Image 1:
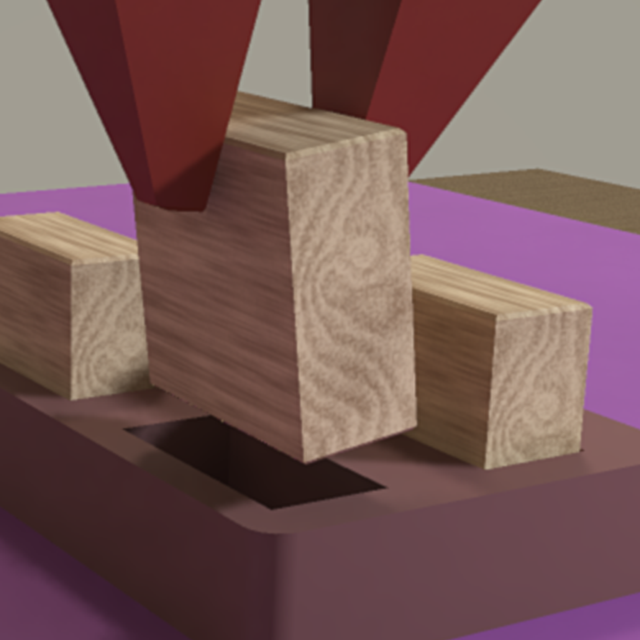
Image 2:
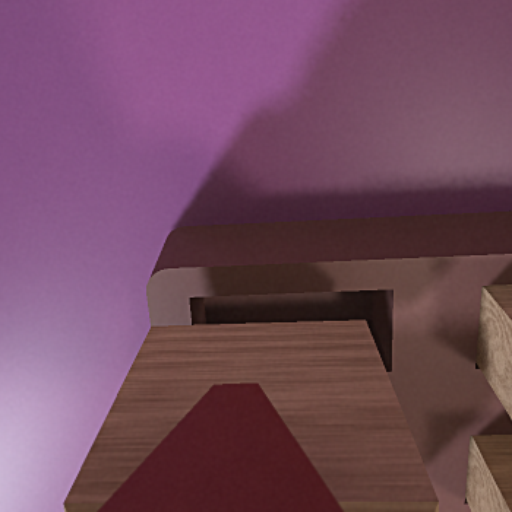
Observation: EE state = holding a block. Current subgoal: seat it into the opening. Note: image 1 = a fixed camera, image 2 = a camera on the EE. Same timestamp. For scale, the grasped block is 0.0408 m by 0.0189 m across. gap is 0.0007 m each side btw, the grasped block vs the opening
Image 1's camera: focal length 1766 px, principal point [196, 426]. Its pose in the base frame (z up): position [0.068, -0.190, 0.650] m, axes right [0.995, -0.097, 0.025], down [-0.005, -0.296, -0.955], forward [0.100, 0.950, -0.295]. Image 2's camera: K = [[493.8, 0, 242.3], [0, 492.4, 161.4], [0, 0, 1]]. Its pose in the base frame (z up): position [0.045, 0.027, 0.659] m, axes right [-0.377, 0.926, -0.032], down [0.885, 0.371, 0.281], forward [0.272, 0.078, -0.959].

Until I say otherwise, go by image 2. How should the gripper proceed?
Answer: Tilt the block's rear end 8° away from the viewer, pivoting on its leading end. Shift the block 6.9 mm to the right. Then slide it straight in.
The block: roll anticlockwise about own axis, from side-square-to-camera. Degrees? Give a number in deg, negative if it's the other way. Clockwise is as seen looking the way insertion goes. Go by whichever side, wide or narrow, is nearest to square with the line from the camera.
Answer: +5
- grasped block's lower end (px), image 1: [277, 407]
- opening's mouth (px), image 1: [249, 457]
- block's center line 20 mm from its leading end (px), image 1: [268, 275]
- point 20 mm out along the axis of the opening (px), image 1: [253, 327]
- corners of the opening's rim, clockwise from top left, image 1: [121, 428], [230, 412], [389, 487], [271, 510]
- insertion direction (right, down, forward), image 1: [-0.02, 0.96, 0.30]
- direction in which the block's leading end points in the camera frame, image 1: [0.08, 0.93, 0.37]
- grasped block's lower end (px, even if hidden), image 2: [259, 366]
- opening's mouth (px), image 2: [292, 335]
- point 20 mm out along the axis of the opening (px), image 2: [299, 406]
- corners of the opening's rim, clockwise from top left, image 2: [189, 297], [393, 289], [391, 372], [197, 378]
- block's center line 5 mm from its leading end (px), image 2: [259, 382]
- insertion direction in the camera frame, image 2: [0.03, -0.28, 0.96]
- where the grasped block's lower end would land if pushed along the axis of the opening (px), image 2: [259, 336]
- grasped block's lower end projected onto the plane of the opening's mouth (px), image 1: [274, 470]
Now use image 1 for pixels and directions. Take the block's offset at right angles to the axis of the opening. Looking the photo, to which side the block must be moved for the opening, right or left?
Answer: Left
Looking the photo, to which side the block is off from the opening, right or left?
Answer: Right
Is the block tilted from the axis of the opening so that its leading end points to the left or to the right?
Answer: right
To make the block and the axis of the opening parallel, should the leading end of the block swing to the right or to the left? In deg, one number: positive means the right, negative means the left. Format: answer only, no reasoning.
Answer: -6
